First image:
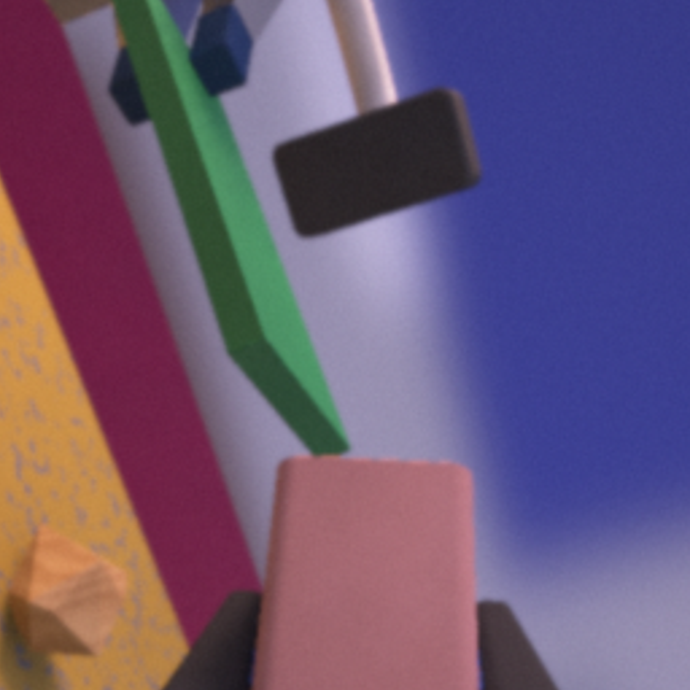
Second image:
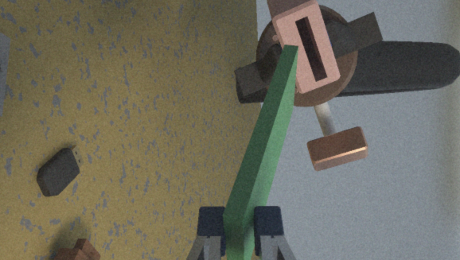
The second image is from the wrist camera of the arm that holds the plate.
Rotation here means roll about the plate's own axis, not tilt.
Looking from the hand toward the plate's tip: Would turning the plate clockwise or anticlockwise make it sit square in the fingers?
clockwise
